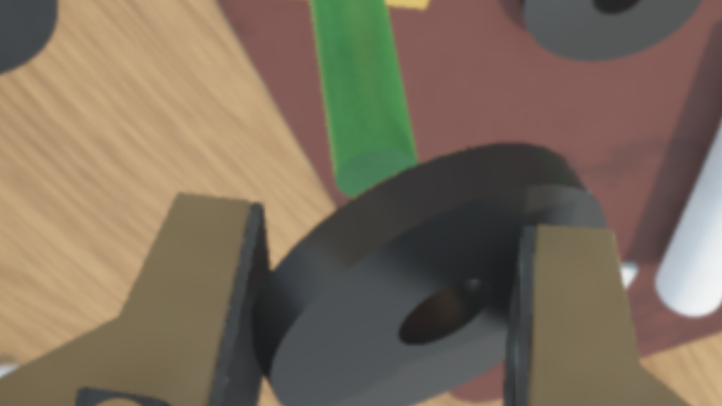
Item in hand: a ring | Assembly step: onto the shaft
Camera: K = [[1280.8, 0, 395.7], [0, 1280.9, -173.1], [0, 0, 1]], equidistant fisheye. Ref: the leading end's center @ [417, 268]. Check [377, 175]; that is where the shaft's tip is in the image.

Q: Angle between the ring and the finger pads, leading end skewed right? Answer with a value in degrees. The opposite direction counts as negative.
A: -32
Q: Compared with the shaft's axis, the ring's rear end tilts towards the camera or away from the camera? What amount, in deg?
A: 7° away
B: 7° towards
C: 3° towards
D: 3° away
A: D
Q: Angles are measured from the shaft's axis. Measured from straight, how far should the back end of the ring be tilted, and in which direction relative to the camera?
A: 3°, toward the camera
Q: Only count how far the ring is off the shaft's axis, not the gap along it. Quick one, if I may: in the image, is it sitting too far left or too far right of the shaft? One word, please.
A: right
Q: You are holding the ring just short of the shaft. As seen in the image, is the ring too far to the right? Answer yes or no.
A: Yes
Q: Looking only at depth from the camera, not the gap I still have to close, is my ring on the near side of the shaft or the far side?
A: It's on the near side.
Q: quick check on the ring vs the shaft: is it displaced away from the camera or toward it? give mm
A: toward the camera, 7 mm
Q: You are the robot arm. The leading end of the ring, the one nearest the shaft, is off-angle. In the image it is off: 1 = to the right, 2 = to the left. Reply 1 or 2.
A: 2
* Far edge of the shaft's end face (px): [382, 199]
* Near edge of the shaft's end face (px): [372, 150]
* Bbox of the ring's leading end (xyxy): [246, 140, 575, 377]
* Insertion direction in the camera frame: [-0.15, -0.60, 0.78]
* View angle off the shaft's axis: 53°
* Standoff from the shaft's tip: 16 mm
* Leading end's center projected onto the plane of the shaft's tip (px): [390, 124]
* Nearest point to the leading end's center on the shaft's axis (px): [402, 315]
